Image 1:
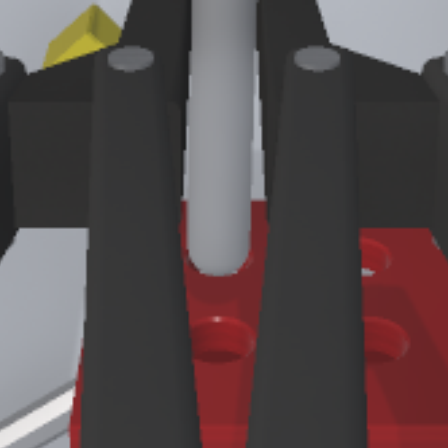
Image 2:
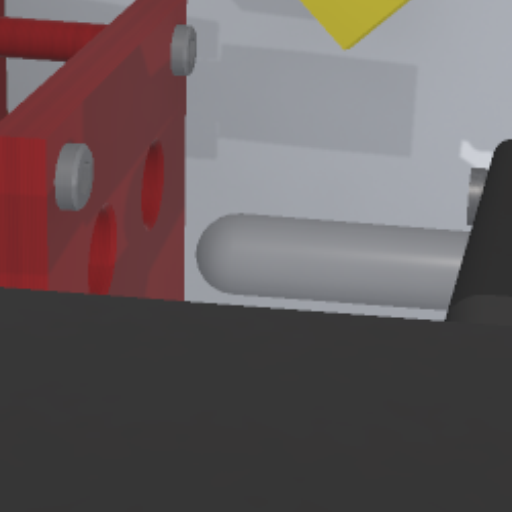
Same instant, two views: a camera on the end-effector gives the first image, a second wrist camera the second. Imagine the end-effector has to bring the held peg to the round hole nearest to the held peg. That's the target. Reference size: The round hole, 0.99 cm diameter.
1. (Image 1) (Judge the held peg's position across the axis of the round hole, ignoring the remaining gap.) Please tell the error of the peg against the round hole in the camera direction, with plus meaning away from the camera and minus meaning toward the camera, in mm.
+3 mm
